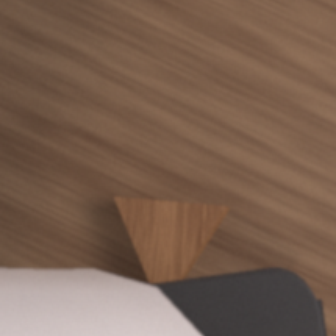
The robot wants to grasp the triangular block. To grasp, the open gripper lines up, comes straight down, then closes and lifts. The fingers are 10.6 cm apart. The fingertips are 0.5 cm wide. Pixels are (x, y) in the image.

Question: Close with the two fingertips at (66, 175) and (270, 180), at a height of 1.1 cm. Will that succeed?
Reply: No.
